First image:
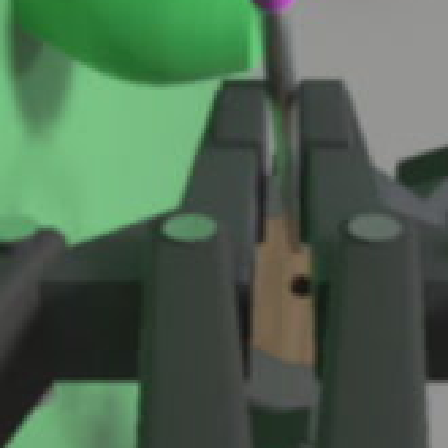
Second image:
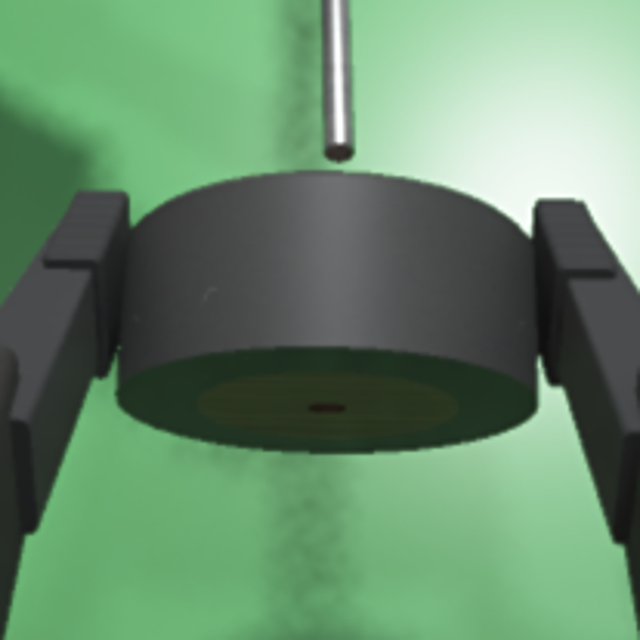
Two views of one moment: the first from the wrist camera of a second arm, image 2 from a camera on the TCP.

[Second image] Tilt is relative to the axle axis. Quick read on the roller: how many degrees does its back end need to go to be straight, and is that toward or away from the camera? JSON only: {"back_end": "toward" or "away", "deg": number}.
{"back_end": "toward", "deg": 11}
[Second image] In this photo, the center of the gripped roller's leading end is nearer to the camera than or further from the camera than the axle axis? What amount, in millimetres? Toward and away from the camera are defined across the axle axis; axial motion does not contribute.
0.1 mm further
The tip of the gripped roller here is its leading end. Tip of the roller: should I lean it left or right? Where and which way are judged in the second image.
Left.
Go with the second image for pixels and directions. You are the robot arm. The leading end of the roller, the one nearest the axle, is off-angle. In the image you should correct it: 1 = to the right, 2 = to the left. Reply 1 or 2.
2
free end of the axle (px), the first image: (299, 243)
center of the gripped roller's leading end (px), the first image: (301, 286)
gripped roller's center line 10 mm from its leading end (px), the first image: (291, 312)
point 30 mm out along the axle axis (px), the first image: (308, 323)
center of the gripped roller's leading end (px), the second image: (330, 251)
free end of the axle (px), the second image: (339, 154)
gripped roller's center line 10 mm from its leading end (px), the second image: (328, 344)
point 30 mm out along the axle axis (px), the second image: (345, 404)
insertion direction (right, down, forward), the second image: [-0.02, -0.85, 0.52]
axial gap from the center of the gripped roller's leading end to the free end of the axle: 12.4 mm
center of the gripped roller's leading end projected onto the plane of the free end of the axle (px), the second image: (328, 155)
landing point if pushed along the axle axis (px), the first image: (297, 250)
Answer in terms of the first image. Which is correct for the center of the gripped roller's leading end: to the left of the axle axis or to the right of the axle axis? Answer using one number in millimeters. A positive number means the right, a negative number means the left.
-0.4
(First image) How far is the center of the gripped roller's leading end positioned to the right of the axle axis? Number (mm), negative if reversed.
-0.4
